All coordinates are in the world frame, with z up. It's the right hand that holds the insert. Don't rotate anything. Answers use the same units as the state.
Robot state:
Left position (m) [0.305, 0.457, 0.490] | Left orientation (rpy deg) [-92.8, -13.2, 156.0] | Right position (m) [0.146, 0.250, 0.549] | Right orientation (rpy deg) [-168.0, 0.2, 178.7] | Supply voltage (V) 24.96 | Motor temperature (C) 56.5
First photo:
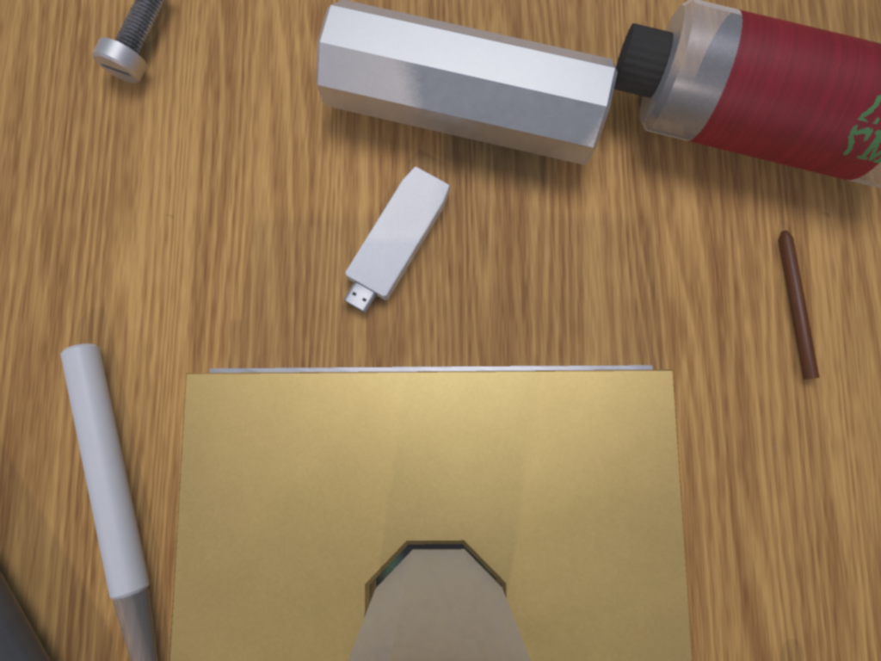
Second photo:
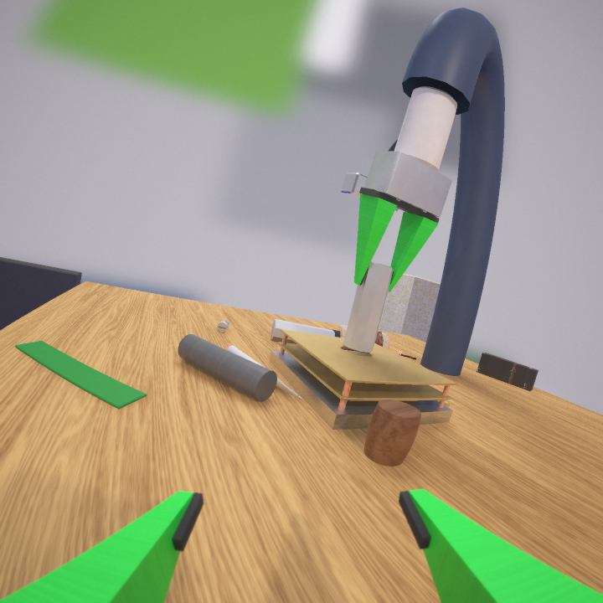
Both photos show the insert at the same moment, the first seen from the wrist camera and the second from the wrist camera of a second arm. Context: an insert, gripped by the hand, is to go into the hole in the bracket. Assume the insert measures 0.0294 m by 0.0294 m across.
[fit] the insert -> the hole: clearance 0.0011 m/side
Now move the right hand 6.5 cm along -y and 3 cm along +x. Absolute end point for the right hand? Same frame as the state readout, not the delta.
[0.176, 0.185, 0.549]
